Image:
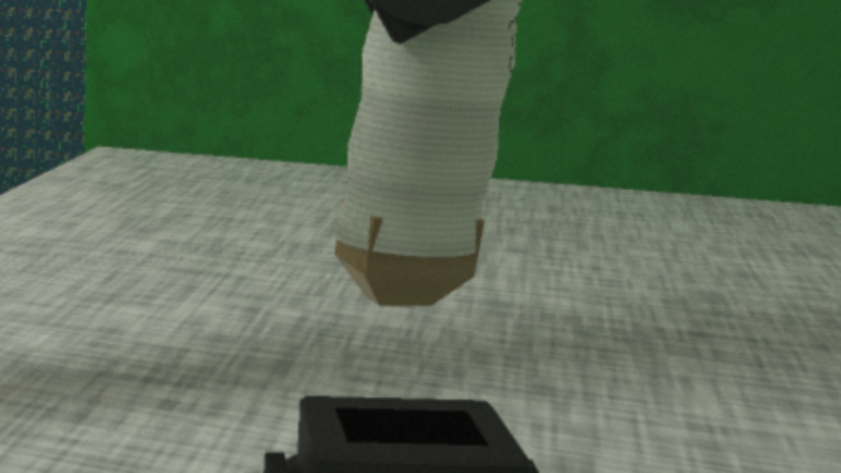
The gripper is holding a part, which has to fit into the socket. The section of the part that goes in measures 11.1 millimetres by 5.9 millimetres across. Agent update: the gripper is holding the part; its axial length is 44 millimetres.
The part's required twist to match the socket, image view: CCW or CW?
CW
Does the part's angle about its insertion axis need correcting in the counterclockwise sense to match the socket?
No.
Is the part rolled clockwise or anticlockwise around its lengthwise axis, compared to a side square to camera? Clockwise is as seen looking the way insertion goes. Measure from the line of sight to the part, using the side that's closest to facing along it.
Anticlockwise
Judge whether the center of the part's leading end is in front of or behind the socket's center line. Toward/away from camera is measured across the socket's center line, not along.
Behind
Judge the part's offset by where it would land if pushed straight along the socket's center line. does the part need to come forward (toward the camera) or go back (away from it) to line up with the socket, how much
forward, 0.7 mm
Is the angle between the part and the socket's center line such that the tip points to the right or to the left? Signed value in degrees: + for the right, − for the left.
-6
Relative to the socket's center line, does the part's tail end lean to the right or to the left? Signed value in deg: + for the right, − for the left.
6
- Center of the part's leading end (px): (397, 301)
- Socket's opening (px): (409, 426)
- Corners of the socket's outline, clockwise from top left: (334, 407), (467, 410), (489, 446), (347, 442)
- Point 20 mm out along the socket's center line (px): (423, 217)
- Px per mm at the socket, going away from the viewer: 4.5
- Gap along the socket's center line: 1.18 cm
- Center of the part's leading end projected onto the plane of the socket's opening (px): (389, 420)
